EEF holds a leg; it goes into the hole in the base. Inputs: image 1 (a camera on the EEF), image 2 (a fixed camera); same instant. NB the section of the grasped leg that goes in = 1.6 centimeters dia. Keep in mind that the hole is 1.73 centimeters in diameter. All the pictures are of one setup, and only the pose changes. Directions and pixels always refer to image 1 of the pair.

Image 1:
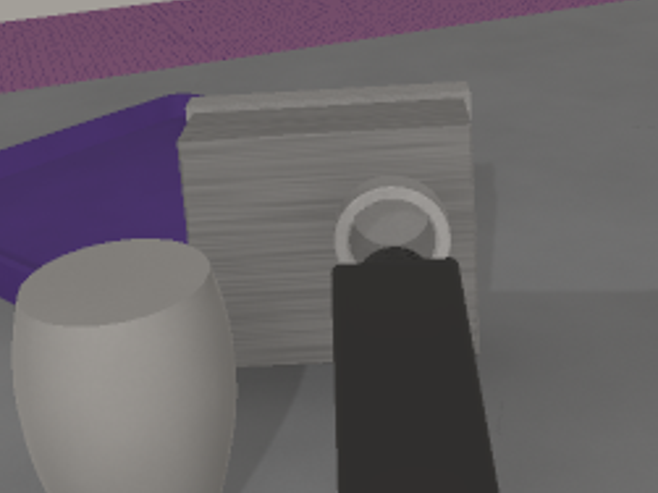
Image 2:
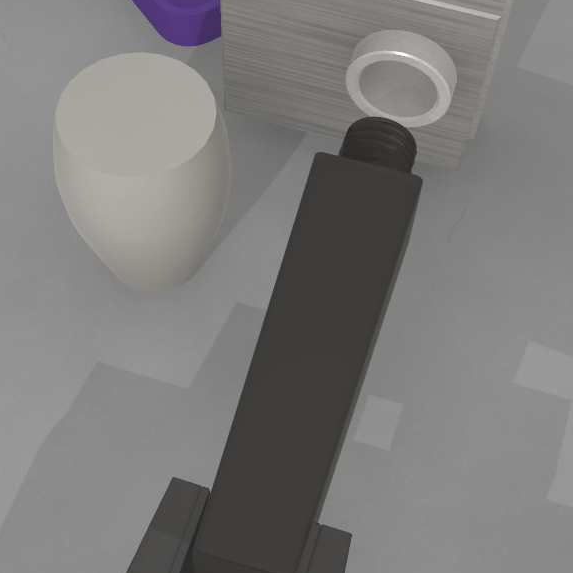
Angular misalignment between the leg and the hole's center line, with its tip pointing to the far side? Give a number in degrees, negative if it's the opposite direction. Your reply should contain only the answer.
5.8
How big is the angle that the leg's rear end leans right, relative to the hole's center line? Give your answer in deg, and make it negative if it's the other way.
1.1
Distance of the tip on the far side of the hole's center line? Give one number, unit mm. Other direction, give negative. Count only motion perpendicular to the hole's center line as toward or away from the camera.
3.3
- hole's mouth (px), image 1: (392, 242)

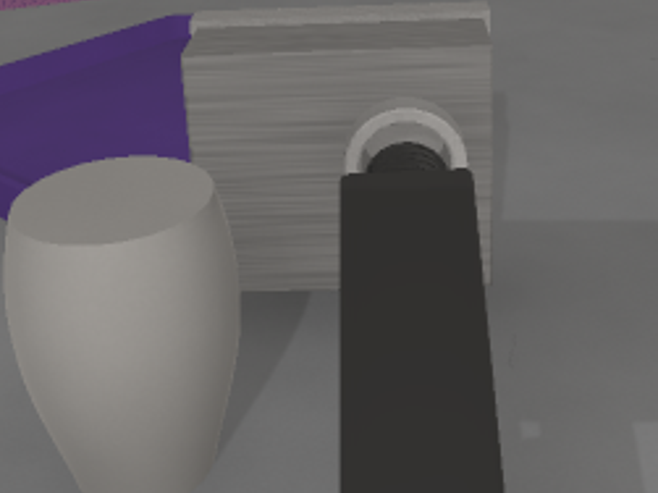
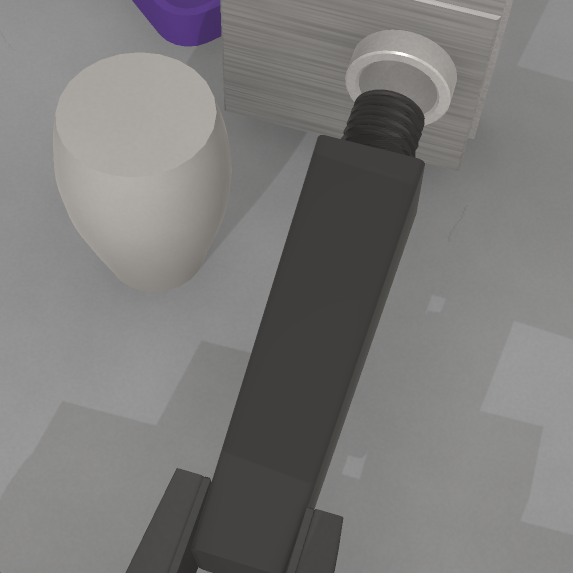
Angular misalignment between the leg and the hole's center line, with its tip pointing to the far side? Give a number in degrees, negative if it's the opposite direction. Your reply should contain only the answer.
-4.3
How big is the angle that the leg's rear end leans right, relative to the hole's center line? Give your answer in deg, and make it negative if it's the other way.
-0.3
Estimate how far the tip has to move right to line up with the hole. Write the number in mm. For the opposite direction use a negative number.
0.0
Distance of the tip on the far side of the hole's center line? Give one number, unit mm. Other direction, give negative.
-0.6
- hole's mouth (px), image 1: (405, 166)

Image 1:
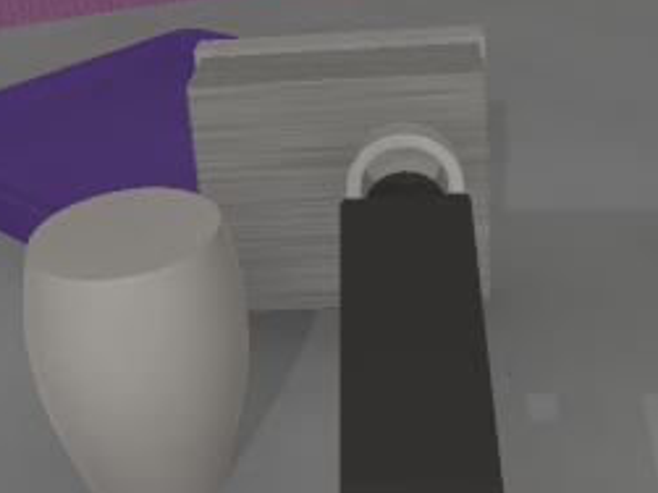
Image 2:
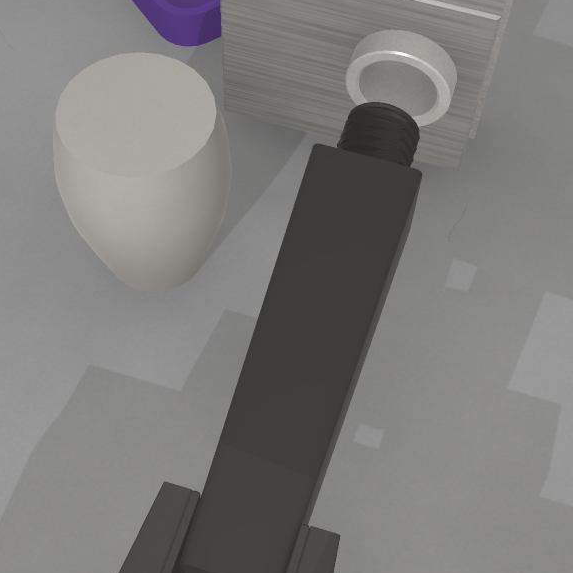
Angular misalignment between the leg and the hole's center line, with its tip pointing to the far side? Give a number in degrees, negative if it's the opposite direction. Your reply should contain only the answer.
0.0
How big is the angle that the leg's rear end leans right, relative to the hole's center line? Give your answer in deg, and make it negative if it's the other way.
0.0
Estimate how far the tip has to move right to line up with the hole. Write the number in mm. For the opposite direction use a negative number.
0.1
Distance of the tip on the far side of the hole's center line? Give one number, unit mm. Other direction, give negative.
-2.1
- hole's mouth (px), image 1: (404, 189)

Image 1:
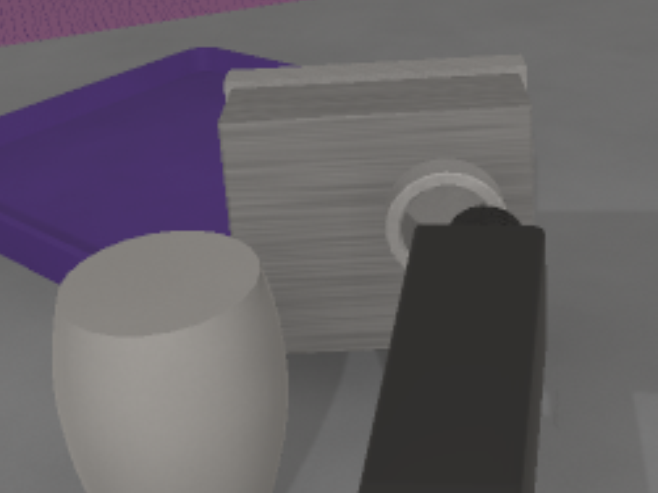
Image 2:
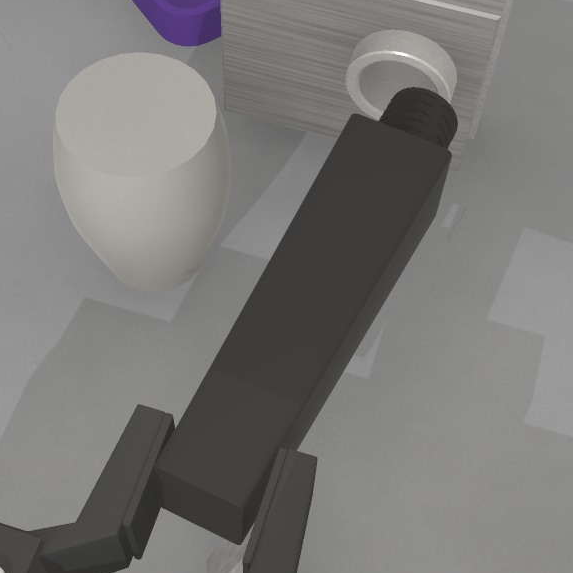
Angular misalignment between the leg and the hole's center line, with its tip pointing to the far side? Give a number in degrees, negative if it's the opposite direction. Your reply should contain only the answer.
5.5
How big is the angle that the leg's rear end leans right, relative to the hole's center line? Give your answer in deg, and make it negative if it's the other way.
-8.5
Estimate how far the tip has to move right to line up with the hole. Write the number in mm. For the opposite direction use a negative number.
-6.8
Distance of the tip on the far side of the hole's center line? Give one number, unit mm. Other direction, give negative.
2.4
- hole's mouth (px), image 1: (447, 229)
